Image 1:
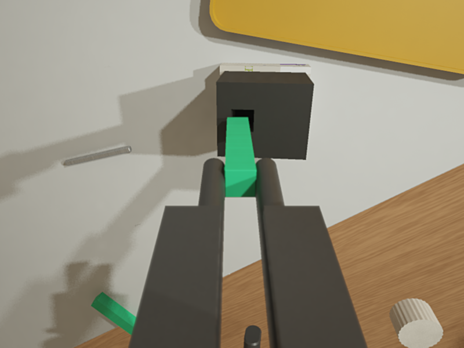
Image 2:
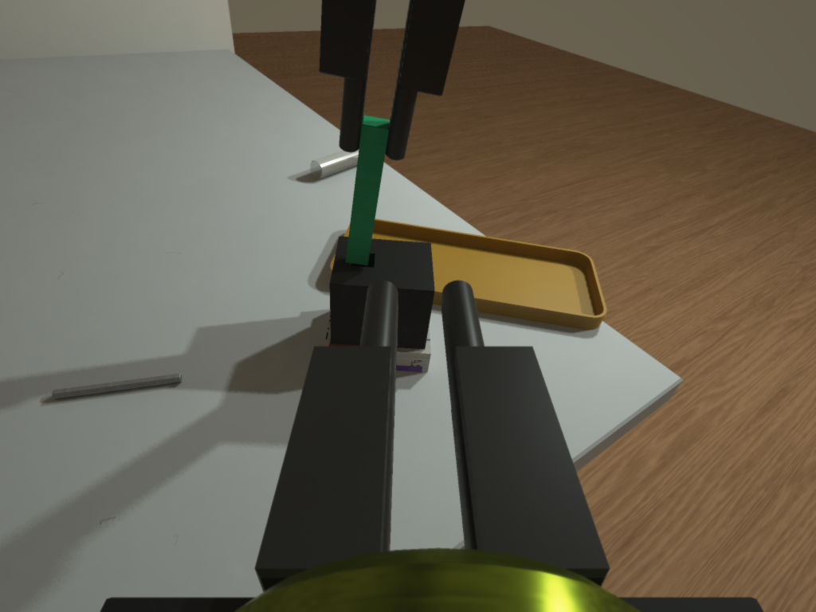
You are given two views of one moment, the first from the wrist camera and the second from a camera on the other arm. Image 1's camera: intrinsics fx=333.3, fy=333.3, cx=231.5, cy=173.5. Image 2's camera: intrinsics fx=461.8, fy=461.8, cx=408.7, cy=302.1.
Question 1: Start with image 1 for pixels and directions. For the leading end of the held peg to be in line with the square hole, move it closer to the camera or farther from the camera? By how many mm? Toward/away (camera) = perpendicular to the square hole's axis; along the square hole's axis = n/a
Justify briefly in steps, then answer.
Image 1: tip at (237, 127), square hole at (242, 120)
Image 2: tip at (357, 257), square hole at (362, 259)
Let g be the gap along the axis, d the offset away from image 1's camera, and s the offset to the right in image 1
s ≈ -2.4 mm
In image 1 it looks 5.2 mm out along the axis: 0.28 g + 0.96 d + 0.02 s = 5.2
In image 2 it looks 1.0 mm out along the axis: 0.82 g - 0.56 d - 0.15 s = 1.0
Solving: g = 3.8 mm, d = 4.4 mm
Answer: 4.4 mm closer

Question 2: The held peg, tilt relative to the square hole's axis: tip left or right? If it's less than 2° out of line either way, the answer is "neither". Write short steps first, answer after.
Tip at (237, 127)
50 mm back along its center line: (238, 152)
If it were straight, that would be at (231, 152)
The difference has a component of 7.5 px right
At about 1.73 px/mm, that's 7.5 / 1.73 = 4.3 mm
Its rear end leans asin(4.3 / 50) = 5° that way, so its tip points left
Answer: Left
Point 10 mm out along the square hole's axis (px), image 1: (241, 124)
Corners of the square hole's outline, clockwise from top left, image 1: (231, 109), (254, 109), (253, 132), (230, 131)
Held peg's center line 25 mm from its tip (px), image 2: (361, 225)
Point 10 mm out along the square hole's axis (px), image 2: (362, 247)
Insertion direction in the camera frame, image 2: [-0.09, 0.76, 0.64]
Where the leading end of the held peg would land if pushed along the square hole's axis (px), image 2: (357, 262)
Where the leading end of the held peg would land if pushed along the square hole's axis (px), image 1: (237, 125)
